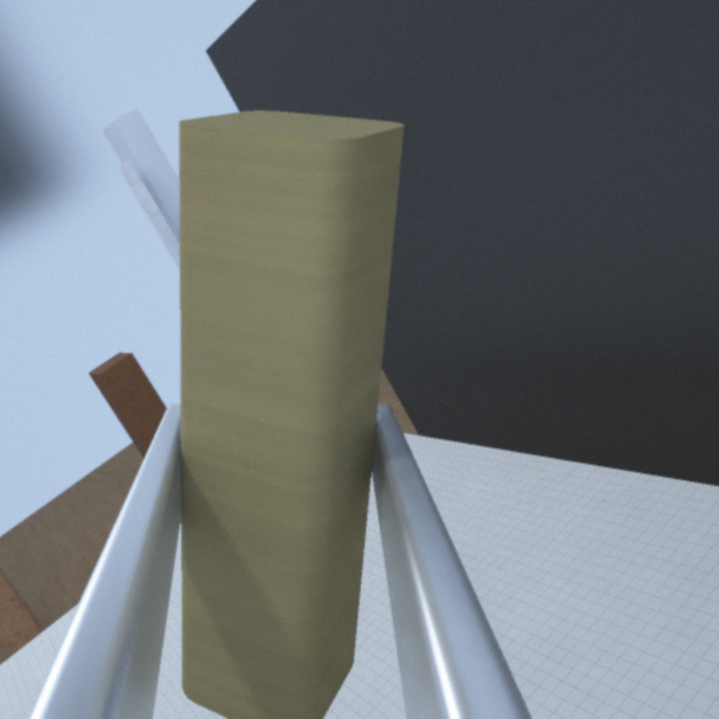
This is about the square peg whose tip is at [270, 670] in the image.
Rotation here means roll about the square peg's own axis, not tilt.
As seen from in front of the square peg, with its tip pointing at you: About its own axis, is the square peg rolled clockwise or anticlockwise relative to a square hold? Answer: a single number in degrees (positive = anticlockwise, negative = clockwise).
27
